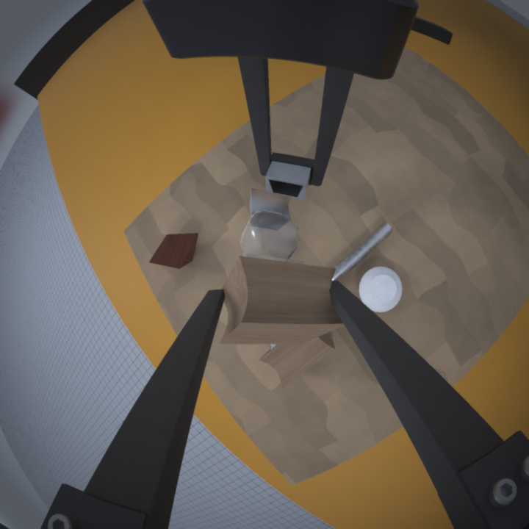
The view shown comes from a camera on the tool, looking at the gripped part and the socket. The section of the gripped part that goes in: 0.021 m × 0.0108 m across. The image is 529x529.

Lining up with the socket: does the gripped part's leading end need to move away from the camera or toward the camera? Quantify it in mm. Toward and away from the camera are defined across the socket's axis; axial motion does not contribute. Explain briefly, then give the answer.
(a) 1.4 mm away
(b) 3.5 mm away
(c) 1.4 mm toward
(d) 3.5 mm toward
Leading end at [265, 198], socket at [285, 188]
Gap along the axis ≈ 15.4 mm
Pushed straight in, it lands at [272, 180]
Its miss has a component of 4.0 px toward the camera
Scale that way ≈ 1.13 px/mm
Offset = 4.0 / 1.13 = 3.5 mm
=> b
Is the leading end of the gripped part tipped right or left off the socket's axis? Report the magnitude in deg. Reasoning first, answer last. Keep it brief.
Leading end at [265, 198]
50 mm back along its center line: [273, 278]
If it were straight, that would be at [236, 277]
The difference has a component of 35.7 px right
At about 2.19 px/mm, that's 35.7 / 2.19 = 16.3 mm
Its back end leans asin(16.3 / 50) = 19° that way, so its leading end points left
=> 19 degrees left
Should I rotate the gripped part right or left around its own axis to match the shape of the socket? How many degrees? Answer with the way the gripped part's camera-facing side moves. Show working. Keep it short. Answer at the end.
Across its leading end, its midline runs from [249, 194] to [281, 201]
Matched to the socket, that would run from [248, 199] to [282, 197]
So it's rolled about 23° right
=> 23 degrees left
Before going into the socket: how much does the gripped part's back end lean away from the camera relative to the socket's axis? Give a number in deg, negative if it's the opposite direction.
-7
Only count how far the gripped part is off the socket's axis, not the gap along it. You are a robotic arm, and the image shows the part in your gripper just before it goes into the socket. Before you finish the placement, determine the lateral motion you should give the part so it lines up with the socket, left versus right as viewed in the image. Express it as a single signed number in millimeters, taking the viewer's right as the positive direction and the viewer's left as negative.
+9.1 mm
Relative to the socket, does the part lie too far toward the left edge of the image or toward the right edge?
It lies too far toward the left edge.
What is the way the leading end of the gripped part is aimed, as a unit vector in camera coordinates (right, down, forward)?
[-0.07, -0.88, 0.46]
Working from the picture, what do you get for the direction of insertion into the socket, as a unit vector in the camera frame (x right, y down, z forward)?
[0.27, -0.87, 0.41]
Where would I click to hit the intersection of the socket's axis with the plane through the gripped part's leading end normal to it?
[279, 207]
